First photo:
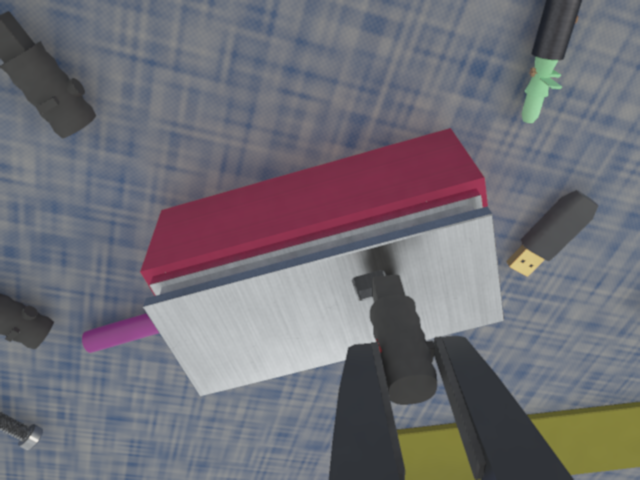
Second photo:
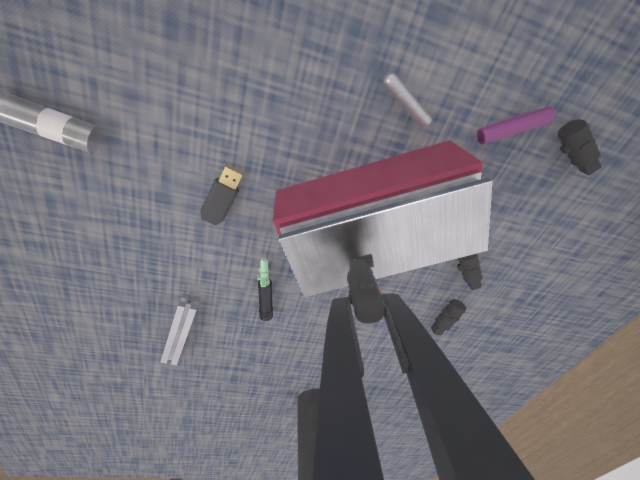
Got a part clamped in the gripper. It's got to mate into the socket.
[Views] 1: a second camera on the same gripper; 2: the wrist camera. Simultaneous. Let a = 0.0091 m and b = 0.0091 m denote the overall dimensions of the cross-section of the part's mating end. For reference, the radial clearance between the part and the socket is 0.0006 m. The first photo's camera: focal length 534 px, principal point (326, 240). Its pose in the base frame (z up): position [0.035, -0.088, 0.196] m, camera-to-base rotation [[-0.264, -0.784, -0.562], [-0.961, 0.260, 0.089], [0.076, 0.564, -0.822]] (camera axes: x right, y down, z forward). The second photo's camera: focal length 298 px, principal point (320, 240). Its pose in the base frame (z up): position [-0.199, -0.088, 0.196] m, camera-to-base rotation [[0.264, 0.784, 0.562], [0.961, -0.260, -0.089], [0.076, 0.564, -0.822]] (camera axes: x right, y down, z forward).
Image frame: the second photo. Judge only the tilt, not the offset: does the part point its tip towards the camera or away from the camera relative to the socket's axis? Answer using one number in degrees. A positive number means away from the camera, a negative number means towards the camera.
+6
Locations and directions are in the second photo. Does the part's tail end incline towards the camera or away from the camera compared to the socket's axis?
Towards
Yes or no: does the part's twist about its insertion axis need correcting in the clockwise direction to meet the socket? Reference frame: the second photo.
No
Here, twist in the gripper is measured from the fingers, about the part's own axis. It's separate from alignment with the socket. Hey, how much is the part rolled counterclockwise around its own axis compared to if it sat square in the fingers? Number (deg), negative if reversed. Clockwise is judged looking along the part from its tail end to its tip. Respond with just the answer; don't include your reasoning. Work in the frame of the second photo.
0
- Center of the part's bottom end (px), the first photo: (385, 284)
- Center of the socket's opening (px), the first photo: (370, 286)
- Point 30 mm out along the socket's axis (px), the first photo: (385, 352)
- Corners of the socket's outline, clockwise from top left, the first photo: (352, 278), (382, 270), (388, 293), (359, 301)
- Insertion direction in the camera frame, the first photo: [-0.08, -0.56, 0.82]
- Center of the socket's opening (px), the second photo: (364, 262)
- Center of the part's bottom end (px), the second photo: (356, 265)
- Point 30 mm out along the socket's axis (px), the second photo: (376, 299)
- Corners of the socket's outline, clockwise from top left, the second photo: (354, 258), (371, 254), (374, 267), (357, 271)
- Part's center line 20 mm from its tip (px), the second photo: (362, 286)
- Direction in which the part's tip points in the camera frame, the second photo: [-0.05, -0.47, 0.88]
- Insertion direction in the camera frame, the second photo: [-0.08, -0.56, 0.82]
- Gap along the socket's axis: 1 mm
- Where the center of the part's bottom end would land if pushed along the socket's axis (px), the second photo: (356, 264)
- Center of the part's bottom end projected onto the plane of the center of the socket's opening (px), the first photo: (385, 282)
